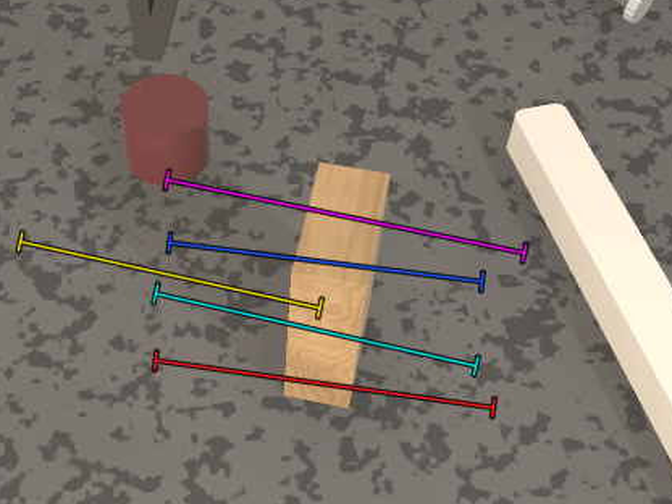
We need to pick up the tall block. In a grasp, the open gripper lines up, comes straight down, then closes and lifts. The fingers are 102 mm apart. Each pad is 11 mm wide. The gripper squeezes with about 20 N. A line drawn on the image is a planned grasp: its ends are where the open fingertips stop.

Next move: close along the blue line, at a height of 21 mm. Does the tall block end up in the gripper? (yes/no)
yes
